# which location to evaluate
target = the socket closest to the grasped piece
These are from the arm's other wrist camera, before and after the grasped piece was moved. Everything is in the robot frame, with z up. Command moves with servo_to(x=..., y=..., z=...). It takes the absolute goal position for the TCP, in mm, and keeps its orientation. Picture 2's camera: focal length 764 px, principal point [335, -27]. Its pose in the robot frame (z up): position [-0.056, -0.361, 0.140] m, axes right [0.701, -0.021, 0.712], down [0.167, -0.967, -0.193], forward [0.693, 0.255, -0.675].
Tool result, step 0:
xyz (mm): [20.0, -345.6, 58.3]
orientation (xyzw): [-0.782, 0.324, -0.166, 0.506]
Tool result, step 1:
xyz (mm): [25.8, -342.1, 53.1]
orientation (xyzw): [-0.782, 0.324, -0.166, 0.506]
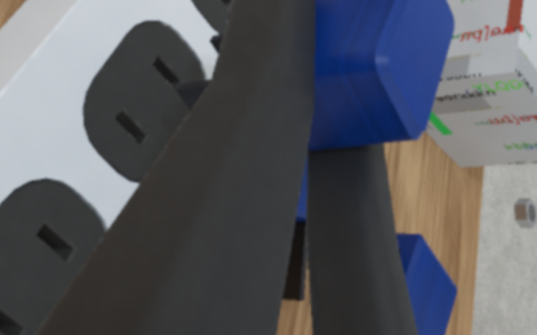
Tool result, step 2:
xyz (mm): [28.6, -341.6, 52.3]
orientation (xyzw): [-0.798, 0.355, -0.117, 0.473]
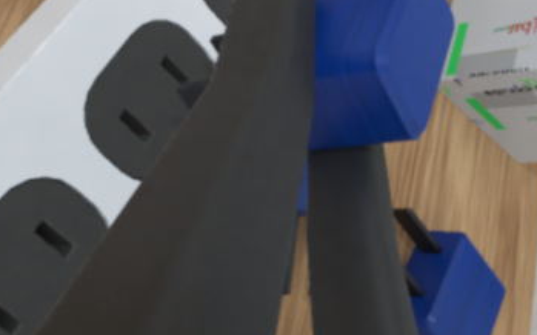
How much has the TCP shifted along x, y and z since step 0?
[8.6, 4.0, -6.0]
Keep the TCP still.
servo_to(x=28.6, y=-341.6, z=52.3)
